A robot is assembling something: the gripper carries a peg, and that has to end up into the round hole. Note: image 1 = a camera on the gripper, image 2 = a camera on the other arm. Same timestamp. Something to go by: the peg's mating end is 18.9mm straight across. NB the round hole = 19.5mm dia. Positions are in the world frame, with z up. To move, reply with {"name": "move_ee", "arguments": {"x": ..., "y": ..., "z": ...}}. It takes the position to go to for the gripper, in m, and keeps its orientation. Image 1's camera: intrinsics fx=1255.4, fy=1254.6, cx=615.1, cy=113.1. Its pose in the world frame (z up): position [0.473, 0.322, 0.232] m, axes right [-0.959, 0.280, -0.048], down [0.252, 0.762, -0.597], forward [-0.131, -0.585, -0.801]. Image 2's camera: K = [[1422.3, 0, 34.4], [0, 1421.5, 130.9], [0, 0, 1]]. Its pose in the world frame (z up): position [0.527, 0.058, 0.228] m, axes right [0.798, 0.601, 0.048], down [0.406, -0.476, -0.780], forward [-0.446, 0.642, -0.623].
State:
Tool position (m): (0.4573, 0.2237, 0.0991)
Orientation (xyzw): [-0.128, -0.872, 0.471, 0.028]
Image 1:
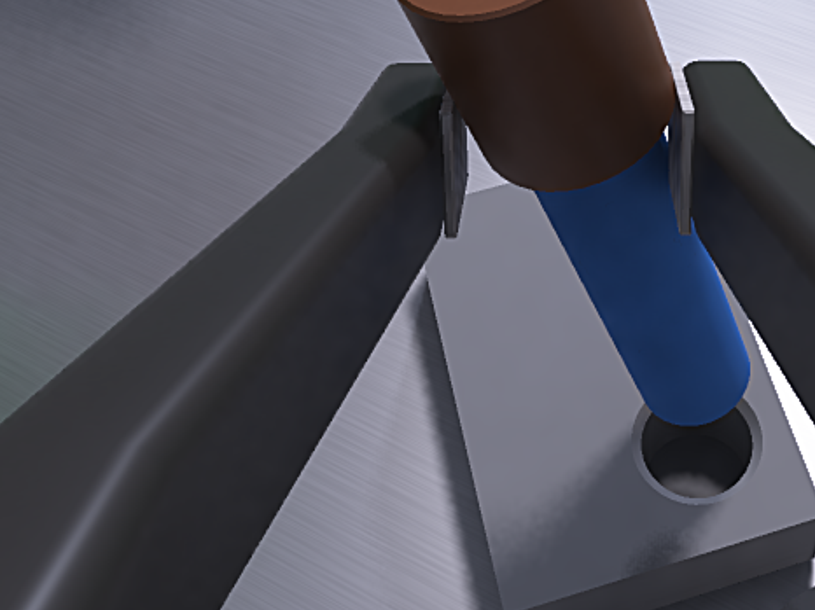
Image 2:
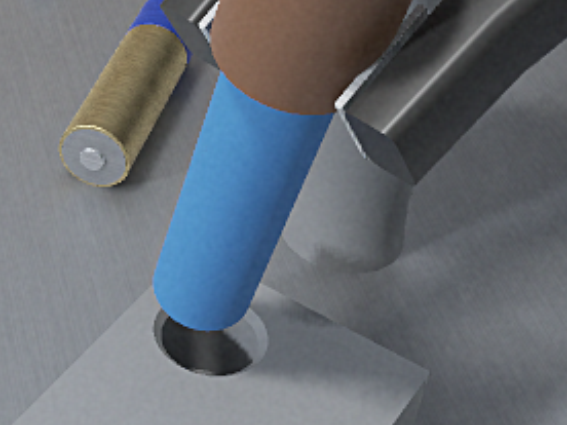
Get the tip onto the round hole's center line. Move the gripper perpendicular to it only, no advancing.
{"name": "move_ee", "arguments": {"x": 0.4588, "y": 0.2284, "z": 0.0991}}

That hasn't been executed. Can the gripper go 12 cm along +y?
{"name": "move_ee", "arguments": {"x": 0.4573, "y": 0.3437, "z": 0.0991}}
